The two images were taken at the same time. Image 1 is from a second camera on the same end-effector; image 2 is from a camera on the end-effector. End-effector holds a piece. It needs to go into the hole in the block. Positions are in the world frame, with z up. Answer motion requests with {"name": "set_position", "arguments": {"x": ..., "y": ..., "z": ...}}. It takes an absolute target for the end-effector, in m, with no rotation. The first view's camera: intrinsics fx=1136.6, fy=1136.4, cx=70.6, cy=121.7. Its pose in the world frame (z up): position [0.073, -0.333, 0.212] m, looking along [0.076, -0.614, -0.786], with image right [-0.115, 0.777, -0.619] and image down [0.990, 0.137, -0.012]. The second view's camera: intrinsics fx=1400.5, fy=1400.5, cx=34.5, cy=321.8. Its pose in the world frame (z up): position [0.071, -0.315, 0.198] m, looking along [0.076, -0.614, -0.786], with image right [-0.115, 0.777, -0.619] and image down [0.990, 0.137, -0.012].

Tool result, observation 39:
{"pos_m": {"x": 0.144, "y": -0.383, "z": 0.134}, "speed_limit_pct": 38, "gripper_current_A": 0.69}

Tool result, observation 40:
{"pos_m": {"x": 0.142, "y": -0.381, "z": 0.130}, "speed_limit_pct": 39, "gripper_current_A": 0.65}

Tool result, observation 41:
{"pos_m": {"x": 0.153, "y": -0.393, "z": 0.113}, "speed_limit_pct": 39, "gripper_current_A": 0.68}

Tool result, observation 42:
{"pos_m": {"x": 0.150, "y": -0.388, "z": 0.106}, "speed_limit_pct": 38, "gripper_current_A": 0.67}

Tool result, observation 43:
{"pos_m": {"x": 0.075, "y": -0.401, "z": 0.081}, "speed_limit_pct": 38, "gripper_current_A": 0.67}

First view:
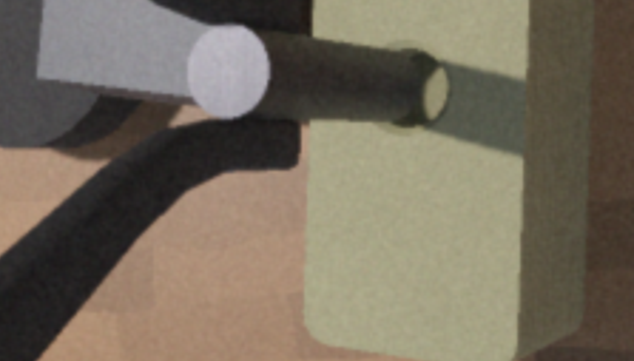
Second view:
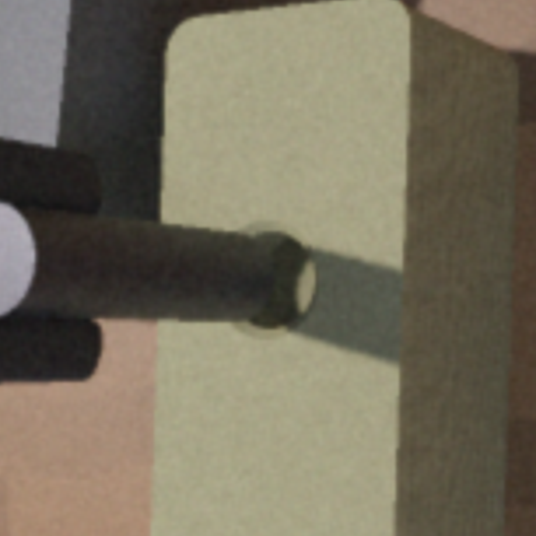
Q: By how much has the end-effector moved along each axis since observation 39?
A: {"x": -0.069, "y": -0.018, "z": -0.053}

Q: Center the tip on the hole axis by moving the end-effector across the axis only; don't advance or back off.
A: {"name": "set_position", "arguments": {"x": 0.075, "y": -0.401, "z": 0.081}}

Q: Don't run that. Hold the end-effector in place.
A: {"name": "set_position", "arguments": {"x": 0.075, "y": -0.401, "z": 0.081}}
